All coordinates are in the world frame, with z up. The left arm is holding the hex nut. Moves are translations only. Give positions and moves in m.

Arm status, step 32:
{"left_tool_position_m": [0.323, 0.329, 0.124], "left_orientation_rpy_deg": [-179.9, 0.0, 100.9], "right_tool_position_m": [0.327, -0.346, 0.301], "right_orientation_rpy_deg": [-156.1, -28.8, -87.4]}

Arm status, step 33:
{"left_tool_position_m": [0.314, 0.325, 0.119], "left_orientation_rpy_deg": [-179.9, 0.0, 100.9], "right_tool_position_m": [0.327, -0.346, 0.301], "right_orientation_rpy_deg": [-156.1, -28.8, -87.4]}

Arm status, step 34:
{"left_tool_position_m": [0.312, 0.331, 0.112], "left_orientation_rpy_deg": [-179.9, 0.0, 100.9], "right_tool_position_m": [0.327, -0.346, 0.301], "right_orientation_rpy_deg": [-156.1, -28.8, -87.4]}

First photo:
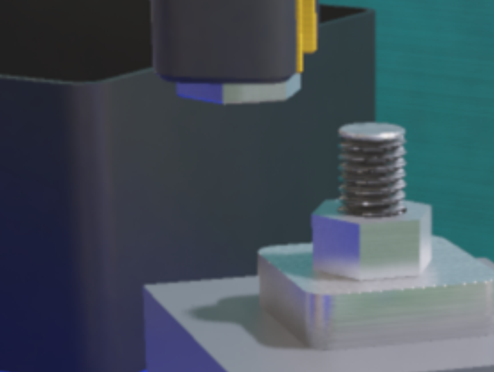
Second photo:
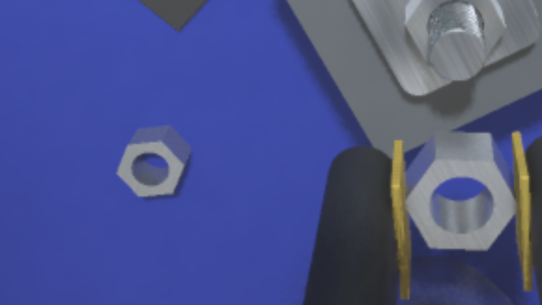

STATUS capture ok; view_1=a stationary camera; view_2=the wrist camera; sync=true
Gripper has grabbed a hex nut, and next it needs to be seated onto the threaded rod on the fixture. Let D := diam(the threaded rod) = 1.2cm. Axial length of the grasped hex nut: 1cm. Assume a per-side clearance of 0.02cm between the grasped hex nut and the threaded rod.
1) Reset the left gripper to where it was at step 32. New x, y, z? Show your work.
Now at [0.312, 0.331, 0.112]
Move by [0.011, -0.002, 0.012]
x: 0.312 + 0.011 = 0.323
y: 0.331 - 0.002 = 0.329
z: 0.112 + 0.012 = 0.124
So: [0.323, 0.329, 0.124]
